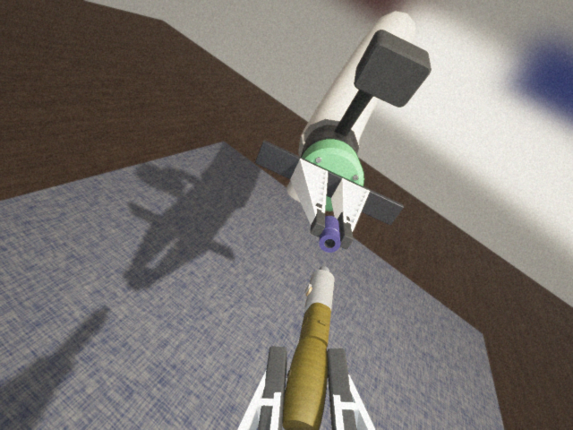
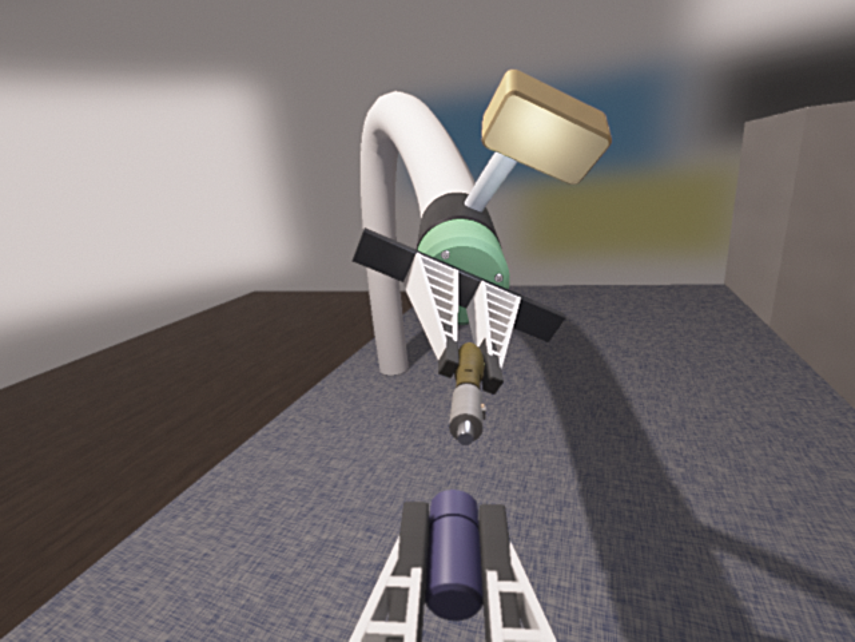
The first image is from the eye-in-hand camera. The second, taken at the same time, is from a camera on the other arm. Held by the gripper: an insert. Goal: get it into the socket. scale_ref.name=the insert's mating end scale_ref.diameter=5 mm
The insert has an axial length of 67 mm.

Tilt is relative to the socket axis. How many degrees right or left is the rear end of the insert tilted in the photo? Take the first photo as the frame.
6° left.
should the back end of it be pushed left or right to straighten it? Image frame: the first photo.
right
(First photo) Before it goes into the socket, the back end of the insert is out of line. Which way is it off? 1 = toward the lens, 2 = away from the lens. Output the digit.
2
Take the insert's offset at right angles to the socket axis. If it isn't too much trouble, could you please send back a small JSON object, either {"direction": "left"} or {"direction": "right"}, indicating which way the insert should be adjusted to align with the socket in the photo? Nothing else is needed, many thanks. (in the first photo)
{"direction": "right"}
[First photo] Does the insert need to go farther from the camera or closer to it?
Farther from the camera, by 1 mm.
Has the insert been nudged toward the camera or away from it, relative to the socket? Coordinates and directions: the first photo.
Toward it
